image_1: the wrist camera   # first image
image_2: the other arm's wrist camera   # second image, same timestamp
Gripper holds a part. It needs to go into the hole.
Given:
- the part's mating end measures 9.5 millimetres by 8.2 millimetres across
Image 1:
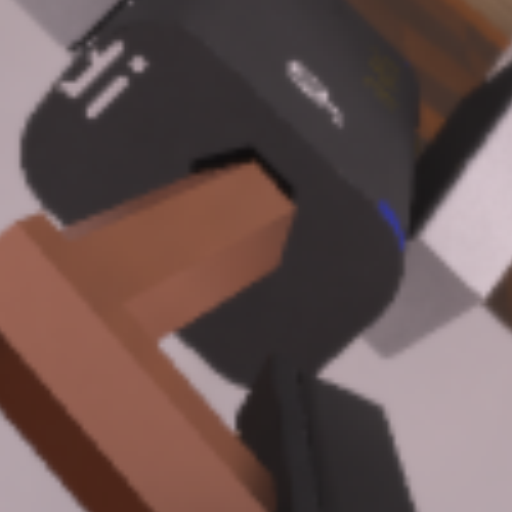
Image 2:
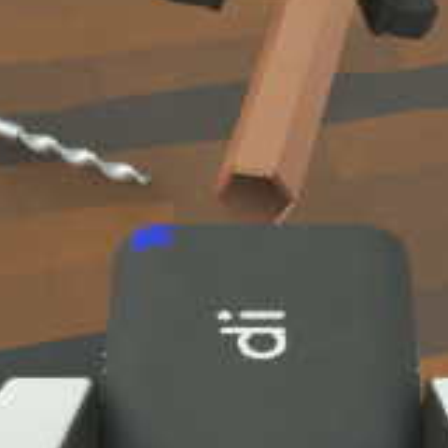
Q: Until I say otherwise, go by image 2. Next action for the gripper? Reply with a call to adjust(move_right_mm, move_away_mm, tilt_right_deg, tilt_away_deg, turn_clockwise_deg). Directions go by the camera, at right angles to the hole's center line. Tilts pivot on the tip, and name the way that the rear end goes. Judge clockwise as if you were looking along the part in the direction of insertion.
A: adjust(-0.2, 2.0, -12, 0, -2)
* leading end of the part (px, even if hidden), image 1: (238, 219)
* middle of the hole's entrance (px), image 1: (235, 203)
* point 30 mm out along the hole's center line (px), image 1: (193, 317)
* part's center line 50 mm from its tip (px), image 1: (24, 328)
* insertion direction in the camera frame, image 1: [0.15, -0.26, 0.96]
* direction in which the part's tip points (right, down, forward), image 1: [0.30, -0.11, 0.95]
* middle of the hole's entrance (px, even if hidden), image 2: (251, 277)
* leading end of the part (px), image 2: (254, 199)
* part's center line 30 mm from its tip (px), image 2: (304, 40)
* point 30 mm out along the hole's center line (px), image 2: (252, 102)
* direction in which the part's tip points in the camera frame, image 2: [-0.20, 0.76, -0.62]
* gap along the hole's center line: 10.3 mm
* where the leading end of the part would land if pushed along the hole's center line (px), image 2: (253, 264)
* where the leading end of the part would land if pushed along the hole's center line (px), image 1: (250, 185)
